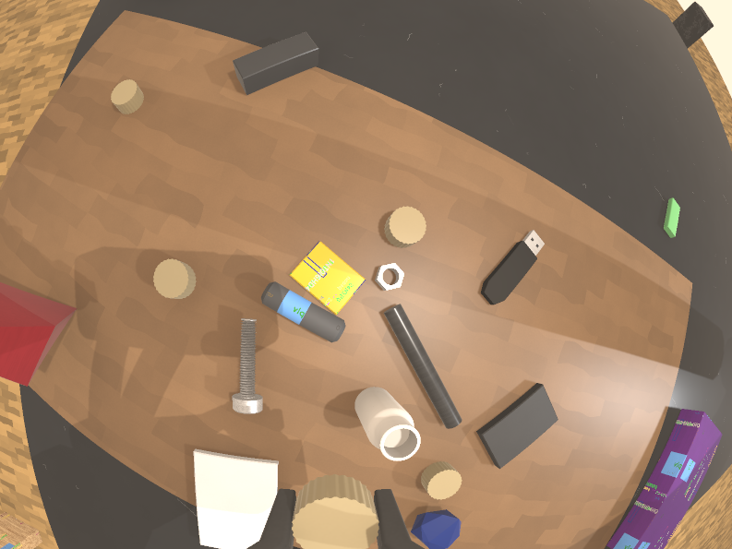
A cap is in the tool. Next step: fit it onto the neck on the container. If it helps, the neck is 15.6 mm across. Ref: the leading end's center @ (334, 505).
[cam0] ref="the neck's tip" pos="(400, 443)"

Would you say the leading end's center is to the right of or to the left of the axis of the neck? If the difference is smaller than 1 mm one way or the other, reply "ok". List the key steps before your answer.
Leading end at (334, 505), neck at (400, 443)
Gap along the axis ≈ 38.3 mm
Pushed straight on, it lands at (327, 451)
Its miss has a component of 71.3 px to the left
Scale that way ≈ 2.75 px/mm
Offset = 71.3 / 2.75 = 25.9 mm
Answer: Left
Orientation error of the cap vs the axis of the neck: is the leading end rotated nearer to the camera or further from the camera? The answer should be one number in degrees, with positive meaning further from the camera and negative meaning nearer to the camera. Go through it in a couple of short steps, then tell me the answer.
If it were straight, the cap would be seen about 33° from end-on
It's seen about 32° from end-on
Its rear end leans 33 - 32 = 1° nearer to the camera, so its leading end points further from the camera
Answer: 1
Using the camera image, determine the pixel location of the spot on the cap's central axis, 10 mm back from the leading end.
(335, 525)
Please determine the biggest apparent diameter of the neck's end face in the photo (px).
42
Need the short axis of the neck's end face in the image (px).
35
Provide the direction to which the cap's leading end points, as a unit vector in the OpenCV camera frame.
[-0.04, 0.27, 0.96]
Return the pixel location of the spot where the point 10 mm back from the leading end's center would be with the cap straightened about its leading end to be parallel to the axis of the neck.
(337, 525)
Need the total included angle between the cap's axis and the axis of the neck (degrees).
3
